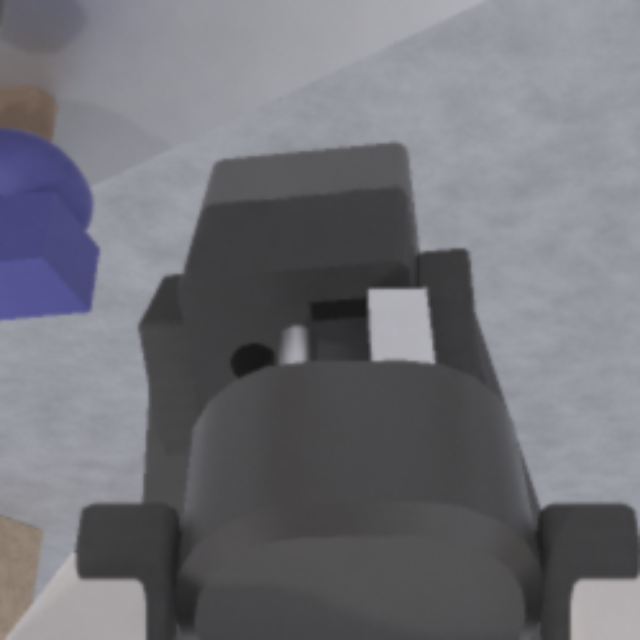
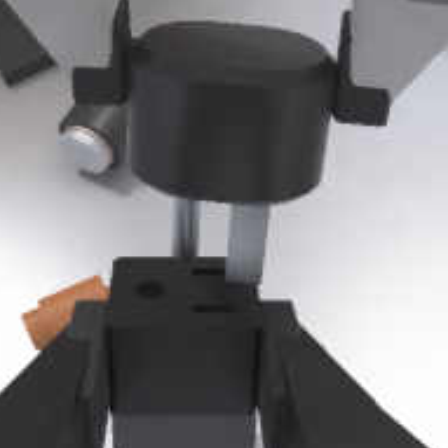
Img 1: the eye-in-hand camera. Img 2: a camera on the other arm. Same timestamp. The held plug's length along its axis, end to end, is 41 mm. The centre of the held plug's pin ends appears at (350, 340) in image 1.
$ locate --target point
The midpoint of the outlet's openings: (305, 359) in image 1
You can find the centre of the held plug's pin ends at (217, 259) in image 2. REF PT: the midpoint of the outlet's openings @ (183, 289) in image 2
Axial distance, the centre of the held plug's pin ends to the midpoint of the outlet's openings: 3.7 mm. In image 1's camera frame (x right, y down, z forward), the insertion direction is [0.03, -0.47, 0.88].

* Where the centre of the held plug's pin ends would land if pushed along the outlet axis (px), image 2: (216, 276)
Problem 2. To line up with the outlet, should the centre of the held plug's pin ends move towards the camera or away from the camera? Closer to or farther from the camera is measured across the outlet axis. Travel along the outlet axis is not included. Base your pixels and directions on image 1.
Away
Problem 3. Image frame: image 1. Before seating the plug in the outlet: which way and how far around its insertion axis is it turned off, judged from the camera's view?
clockwise 7°
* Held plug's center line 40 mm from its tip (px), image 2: (233, 48)
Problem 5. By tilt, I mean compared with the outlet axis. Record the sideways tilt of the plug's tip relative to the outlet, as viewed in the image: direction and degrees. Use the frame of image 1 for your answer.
Left, 4°
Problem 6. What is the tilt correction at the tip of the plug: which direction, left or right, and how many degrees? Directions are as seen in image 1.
Right, 4°
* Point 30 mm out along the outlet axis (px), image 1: (286, 529)
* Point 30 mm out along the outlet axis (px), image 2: (183, 130)
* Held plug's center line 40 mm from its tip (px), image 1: (360, 613)
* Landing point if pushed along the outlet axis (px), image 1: (351, 322)
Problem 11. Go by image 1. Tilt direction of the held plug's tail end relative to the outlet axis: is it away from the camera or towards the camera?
Away
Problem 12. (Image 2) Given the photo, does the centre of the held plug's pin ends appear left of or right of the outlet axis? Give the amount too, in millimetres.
Right, 5.8 mm
